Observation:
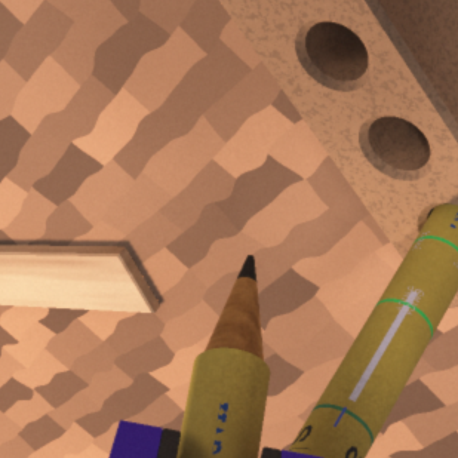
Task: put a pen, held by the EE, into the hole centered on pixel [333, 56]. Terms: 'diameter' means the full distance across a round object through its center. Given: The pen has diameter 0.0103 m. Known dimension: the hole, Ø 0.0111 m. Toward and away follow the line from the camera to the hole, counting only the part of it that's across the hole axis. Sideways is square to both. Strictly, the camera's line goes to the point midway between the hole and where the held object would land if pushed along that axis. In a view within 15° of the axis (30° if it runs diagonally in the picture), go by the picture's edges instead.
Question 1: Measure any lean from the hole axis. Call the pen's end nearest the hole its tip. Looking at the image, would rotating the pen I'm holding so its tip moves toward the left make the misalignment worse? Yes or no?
Yes
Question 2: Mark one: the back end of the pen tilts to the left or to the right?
right
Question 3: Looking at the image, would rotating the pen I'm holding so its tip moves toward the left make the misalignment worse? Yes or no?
Yes
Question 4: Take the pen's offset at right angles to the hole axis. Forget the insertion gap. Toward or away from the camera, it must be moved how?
Toward the camera
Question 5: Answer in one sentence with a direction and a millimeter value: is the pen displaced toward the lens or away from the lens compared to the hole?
It is displaced 2.1 mm away from the lens.
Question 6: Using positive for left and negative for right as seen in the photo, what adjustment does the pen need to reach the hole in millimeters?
+7.7 mm
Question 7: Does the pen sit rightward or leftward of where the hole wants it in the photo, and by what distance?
Rightward, 7.7 mm
